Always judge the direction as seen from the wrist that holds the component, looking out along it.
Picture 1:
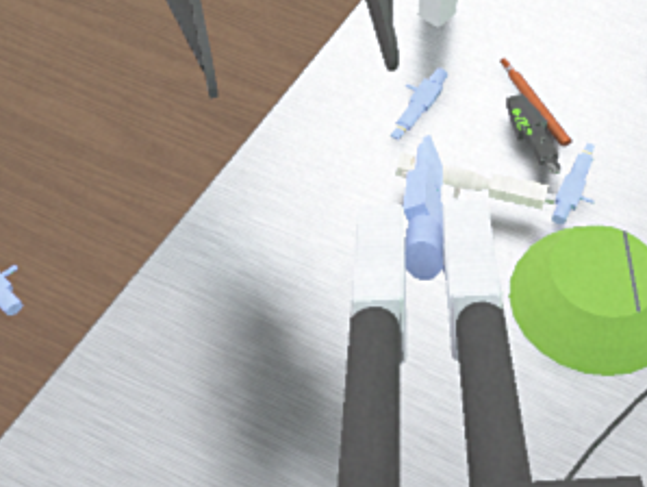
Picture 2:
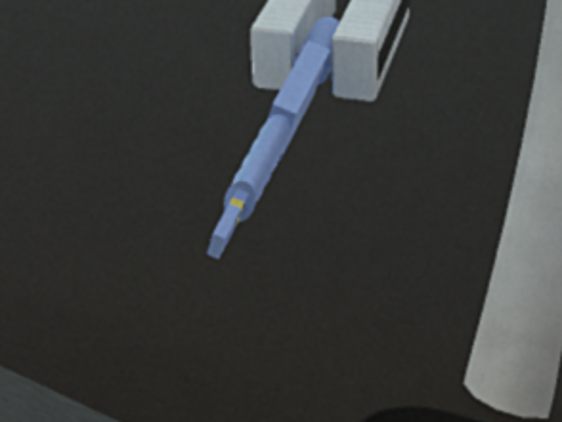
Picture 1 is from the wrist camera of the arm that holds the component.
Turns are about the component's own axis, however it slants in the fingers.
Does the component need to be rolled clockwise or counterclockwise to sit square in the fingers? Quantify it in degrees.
Clockwise, 18.5°
